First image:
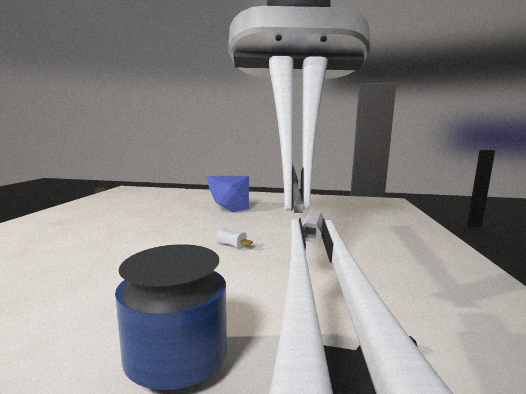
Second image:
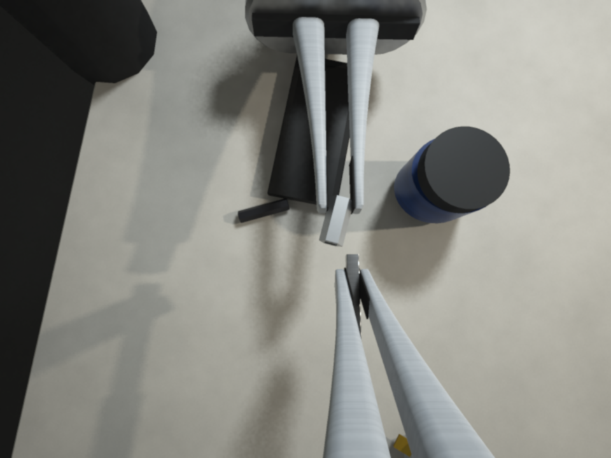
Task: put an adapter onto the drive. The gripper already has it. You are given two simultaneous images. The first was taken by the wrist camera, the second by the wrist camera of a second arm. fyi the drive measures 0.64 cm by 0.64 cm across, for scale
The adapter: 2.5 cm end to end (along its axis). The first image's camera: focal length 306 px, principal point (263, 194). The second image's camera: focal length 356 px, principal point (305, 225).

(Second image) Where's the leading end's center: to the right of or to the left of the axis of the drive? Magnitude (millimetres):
Left, 11.1 mm
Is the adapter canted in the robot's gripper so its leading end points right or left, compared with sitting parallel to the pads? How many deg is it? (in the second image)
Left, 15°
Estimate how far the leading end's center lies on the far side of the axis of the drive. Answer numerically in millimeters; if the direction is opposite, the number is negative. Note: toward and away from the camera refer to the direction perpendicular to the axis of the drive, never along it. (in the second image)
3.6
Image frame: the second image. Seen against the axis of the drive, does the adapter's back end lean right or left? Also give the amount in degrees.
Right, 15°
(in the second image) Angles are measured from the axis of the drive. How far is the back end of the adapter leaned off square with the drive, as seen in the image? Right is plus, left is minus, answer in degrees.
15°
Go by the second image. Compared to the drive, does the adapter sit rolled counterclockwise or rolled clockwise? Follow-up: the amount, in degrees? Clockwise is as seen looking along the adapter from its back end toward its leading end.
Counterclockwise, 1°
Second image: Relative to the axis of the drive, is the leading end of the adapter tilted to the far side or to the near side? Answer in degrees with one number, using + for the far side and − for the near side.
1
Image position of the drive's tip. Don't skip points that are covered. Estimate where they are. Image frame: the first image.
(298, 208)
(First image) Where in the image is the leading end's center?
(315, 219)
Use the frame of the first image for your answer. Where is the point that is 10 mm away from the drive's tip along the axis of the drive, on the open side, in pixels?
(300, 213)
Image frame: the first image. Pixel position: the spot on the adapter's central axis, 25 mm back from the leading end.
(310, 232)
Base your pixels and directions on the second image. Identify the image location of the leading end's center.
(330, 243)
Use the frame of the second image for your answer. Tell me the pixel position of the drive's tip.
(352, 255)
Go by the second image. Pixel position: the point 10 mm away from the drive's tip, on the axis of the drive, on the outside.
(351, 236)
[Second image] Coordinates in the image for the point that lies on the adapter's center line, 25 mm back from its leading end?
(341, 200)
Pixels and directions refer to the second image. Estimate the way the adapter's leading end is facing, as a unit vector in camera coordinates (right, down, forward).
[-0.26, 0.95, -0.18]
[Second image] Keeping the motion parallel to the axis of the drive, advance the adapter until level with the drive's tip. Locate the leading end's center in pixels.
(330, 256)
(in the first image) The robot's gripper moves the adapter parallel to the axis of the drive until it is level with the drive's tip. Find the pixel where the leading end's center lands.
(313, 215)
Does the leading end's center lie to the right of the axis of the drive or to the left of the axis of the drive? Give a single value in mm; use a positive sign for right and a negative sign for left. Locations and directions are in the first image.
8.4
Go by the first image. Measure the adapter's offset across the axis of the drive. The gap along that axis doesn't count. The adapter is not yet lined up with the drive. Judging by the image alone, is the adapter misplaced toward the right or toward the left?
Toward the right
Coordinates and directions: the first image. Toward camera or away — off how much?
8.1 mm away from the camera.
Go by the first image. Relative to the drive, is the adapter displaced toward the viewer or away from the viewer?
Away from the viewer
